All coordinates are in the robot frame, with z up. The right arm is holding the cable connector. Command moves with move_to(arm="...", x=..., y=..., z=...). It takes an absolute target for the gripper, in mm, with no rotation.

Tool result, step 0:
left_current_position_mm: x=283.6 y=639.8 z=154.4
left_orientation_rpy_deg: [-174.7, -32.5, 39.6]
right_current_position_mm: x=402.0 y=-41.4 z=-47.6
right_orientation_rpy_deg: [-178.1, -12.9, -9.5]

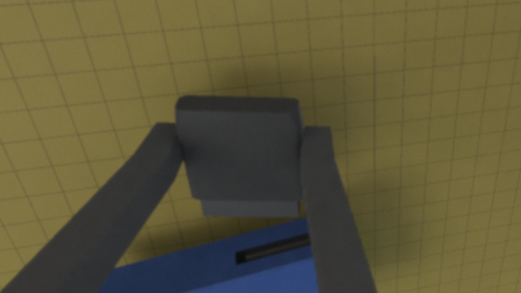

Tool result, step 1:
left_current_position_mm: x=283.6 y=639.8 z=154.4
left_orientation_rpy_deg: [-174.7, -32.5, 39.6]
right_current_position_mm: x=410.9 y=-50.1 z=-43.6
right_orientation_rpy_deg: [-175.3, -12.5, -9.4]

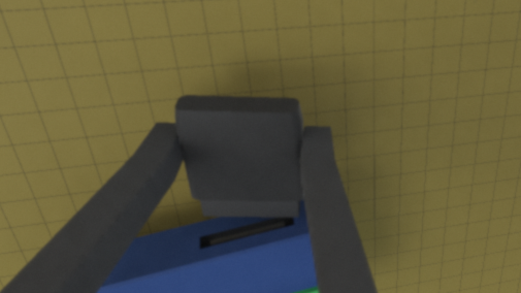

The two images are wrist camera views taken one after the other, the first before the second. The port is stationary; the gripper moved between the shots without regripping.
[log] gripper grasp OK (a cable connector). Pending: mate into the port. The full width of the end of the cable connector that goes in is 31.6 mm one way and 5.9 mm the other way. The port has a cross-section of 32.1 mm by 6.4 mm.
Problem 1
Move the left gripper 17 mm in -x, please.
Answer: move_to(arm="left", x=266.6, y=639.8, z=154.4)
